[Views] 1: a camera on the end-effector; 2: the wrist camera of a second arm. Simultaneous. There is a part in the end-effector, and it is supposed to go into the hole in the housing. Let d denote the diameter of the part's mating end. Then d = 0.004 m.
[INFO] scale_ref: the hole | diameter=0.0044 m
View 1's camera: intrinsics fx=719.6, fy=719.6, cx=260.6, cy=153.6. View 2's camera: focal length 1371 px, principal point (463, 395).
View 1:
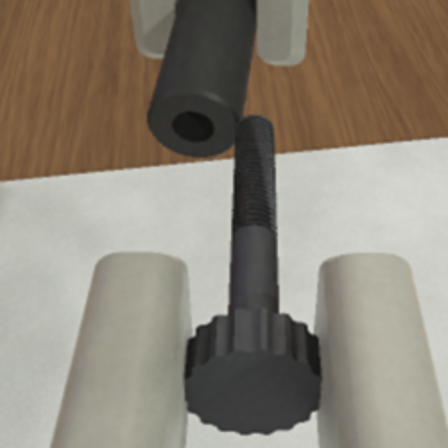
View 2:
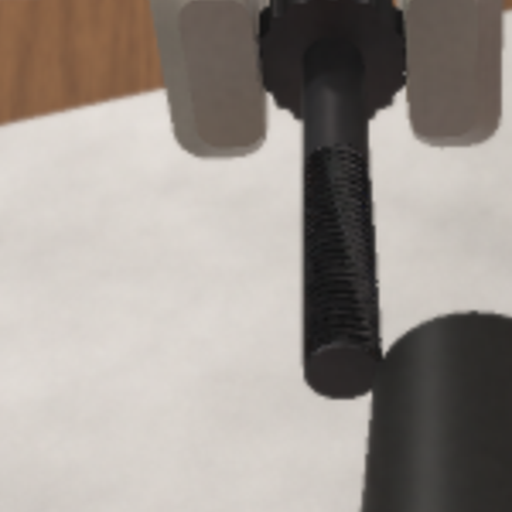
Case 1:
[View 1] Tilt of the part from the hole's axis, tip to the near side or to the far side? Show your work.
Tip at (254, 129)
30 mm back along its center line: (253, 385)
If it were straight, that would be at (216, 418)
The difference has a component of 32.1 px to the near side
At about 6.57 px/mm, that's 32.1 / 6.57 = 4.9 mm
Its back end leans asin(4.9 / 30) = 9° that way, so its tip points to the far side
Answer: far side

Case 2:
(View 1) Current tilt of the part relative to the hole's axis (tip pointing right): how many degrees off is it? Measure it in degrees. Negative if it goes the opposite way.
-4

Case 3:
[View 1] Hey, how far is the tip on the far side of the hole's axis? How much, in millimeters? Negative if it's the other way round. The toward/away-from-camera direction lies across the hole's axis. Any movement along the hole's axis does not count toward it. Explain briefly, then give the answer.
View 1: tip at (254, 129), hole at (193, 127)
View 2: tip at (342, 374), hole at (473, 390)
Let g be the gap along the axis, d the offset away from view 1's camera, and s the offset to the right in view 1
s ≈ 6.2 mm
In view 1 it looks -1.1 mm out along the axis: 0.7 g + 0.71 d - 0.04 s = -1.1
In view 2 it looks 0.8 mm out along the axis: 0.6 g - 0.79 d - 0.13 s = 0.8
Solving: g = 0.5 mm, d = -1.7 mm
Answer: -1.7
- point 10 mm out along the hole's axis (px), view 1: (177, 201)
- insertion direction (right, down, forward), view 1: [0.09, -0.71, 0.70]
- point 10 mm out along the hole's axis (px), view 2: (473, 279)
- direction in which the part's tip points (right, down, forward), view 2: [0.08, 0.72, -0.69]
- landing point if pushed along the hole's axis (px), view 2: (342, 379)
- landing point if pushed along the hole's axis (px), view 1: (255, 126)
